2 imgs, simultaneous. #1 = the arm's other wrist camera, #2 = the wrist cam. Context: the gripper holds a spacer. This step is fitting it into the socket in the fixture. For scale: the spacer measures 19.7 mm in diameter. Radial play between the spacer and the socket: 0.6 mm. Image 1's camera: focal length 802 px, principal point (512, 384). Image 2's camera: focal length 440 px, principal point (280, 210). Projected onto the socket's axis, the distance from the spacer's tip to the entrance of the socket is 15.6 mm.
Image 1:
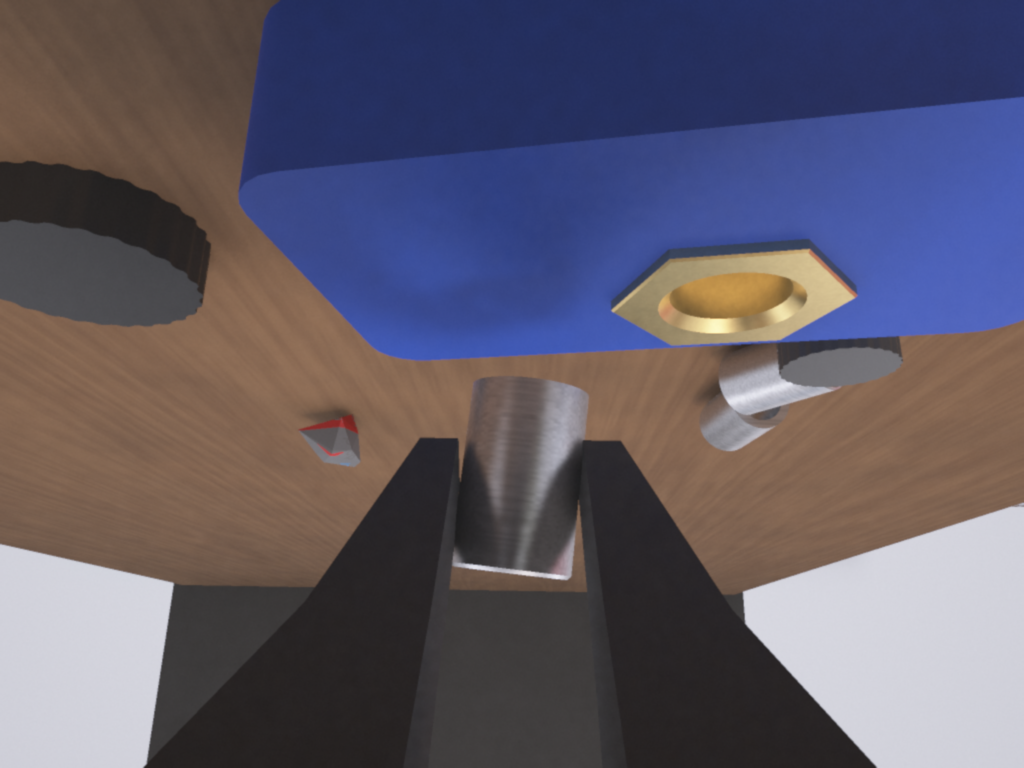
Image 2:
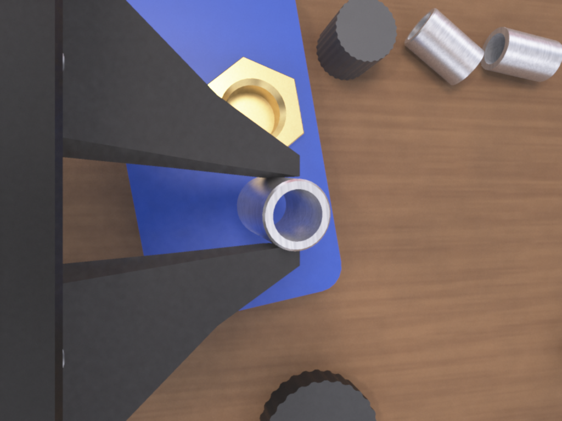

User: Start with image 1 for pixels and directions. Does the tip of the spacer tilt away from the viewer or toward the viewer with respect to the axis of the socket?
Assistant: toward
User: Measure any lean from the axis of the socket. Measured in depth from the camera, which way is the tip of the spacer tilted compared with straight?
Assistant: Toward the camera
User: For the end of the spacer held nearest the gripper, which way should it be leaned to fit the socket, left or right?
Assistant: right
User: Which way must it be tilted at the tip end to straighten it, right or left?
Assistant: left
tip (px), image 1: (530, 391)
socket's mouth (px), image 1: (731, 305)
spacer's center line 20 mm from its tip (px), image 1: (517, 509)
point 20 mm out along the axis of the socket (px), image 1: (739, 416)
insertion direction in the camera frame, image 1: [0.02, -0.95, 0.33]
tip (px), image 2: (265, 205)
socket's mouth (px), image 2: (253, 112)
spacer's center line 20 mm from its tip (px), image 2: (285, 211)
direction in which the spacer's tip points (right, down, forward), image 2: [-0.32, -0.10, 0.94]
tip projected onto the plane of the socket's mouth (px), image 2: (257, 206)
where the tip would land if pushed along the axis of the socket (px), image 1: (531, 306)
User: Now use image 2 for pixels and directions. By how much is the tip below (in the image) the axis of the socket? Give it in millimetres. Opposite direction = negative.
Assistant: 34.4
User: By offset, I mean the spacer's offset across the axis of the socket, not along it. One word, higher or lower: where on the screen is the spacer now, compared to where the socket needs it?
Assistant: lower
